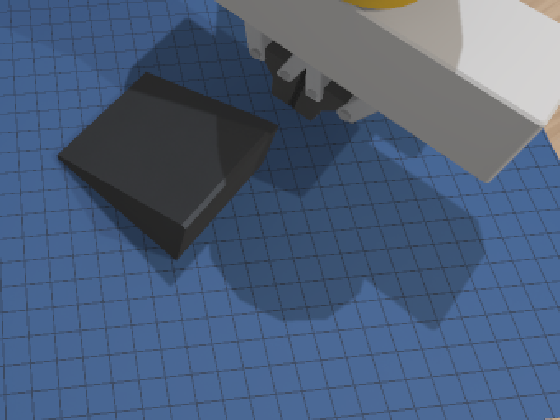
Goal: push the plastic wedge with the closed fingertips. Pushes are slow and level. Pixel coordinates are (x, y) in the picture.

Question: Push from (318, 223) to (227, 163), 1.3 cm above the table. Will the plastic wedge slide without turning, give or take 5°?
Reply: No
